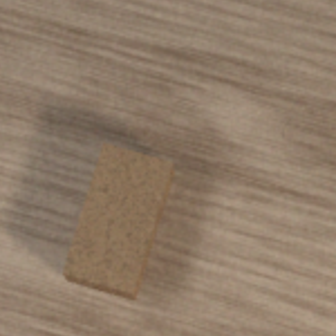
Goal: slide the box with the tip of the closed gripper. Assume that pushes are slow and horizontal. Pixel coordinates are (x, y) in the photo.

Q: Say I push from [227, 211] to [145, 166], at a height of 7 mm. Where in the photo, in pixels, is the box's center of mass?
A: [119, 222]

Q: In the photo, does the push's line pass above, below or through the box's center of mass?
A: Above it

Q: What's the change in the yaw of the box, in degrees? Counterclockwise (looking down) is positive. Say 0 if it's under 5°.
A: 30
